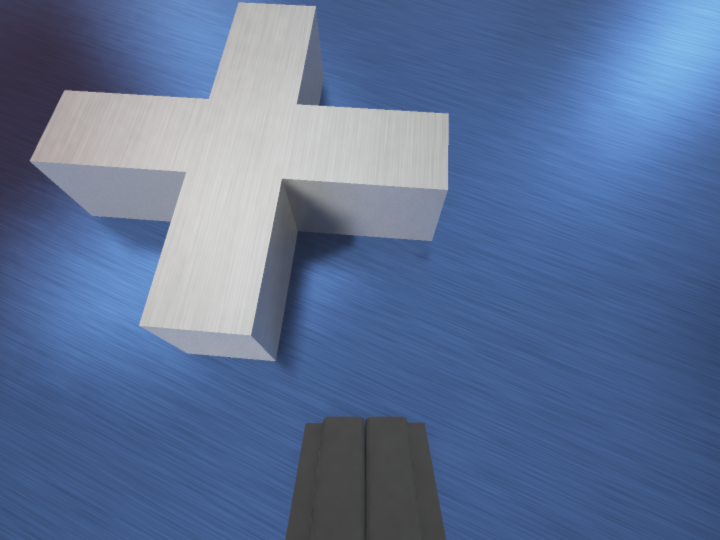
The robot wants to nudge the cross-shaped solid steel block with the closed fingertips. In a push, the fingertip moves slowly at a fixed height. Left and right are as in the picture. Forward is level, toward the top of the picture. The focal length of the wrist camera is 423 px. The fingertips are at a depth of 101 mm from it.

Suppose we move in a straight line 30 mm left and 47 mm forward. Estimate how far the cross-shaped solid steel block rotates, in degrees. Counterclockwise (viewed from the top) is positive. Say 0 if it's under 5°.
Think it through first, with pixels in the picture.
The push goes from (365, 436) to (260, 258).
In the picture, it goes mostly up.
The center of mass is at (255, 168). Projected to the push's height, it's at (262, 186).
The push's line passes left of the center of mass.
Pushing up, left of the center of mass, turns it clockwise.
Answer: -18

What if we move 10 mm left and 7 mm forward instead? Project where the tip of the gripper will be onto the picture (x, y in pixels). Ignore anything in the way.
(324, 406)

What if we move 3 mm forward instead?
(365, 424)

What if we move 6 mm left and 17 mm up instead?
(334, 432)
